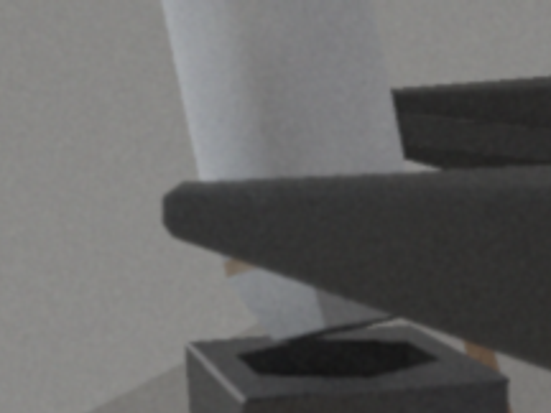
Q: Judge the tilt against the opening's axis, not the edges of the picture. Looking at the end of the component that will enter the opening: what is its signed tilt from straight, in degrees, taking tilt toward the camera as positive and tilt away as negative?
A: 14°
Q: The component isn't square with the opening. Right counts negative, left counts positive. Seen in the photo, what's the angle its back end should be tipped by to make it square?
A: -10°
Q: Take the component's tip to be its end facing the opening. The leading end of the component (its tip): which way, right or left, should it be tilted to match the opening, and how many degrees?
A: Left, 10°
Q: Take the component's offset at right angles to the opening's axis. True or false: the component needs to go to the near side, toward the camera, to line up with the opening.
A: True
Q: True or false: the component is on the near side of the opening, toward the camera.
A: False
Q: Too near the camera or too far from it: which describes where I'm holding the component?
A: Too far from it.
